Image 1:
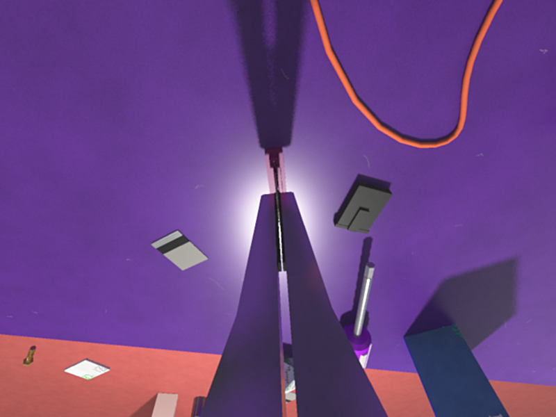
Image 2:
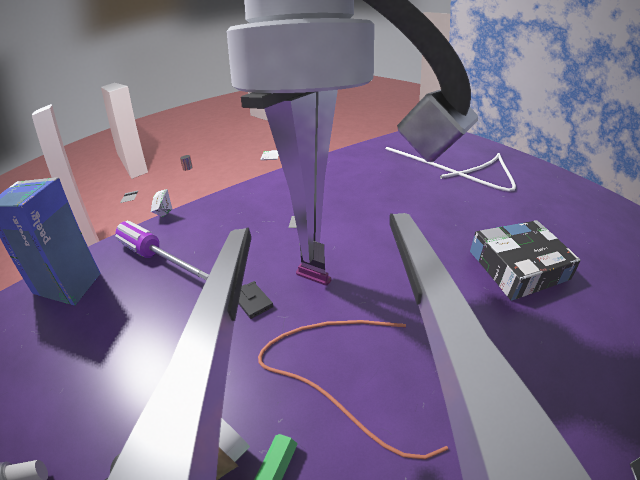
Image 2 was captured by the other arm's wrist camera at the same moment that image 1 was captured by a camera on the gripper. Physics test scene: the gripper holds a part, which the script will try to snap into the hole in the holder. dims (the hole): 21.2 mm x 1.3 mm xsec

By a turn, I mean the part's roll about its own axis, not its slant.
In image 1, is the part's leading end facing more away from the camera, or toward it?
Away
